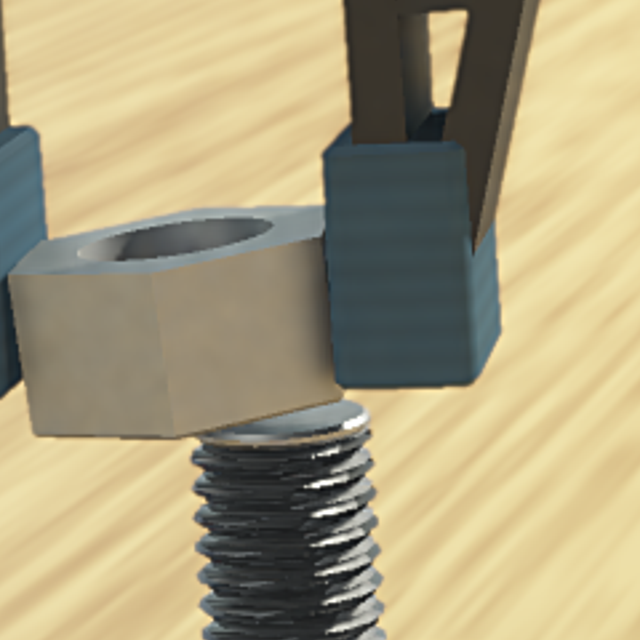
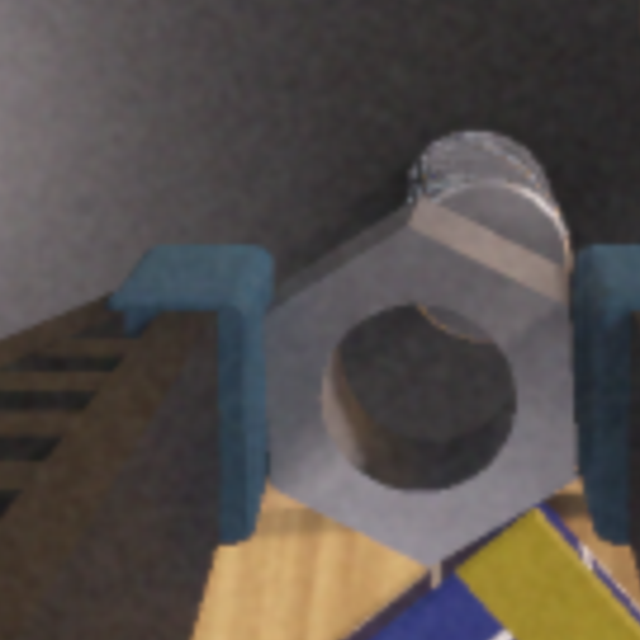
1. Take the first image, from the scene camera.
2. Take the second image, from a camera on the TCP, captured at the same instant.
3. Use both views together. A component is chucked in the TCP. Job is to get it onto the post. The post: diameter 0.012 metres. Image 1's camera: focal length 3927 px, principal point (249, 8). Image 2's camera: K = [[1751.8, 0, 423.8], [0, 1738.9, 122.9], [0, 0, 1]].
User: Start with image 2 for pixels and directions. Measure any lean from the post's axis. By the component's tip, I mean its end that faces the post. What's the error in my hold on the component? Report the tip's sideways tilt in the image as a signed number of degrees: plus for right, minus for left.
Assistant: 4°

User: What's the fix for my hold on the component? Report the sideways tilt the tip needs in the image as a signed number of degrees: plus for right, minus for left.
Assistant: -4°

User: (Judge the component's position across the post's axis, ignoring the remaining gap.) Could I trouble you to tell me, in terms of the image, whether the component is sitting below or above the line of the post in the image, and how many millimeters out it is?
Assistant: Below, 5.9 mm

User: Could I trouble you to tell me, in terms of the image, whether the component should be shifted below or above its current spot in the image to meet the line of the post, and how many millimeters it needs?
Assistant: Above, 5.9 mm

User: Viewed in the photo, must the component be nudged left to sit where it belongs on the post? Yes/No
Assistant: No

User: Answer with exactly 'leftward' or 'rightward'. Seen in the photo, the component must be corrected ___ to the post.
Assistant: rightward
